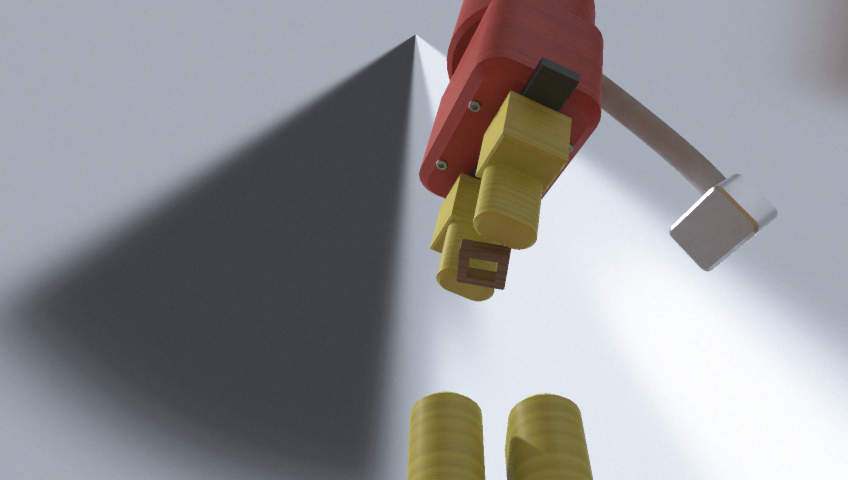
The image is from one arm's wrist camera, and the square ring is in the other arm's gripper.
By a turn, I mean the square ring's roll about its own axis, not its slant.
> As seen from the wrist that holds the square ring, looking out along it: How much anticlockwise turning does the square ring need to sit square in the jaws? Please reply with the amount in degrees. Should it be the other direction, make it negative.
20
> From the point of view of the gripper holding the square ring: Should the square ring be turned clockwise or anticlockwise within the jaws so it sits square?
Anticlockwise
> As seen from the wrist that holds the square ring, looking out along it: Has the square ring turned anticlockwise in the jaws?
No
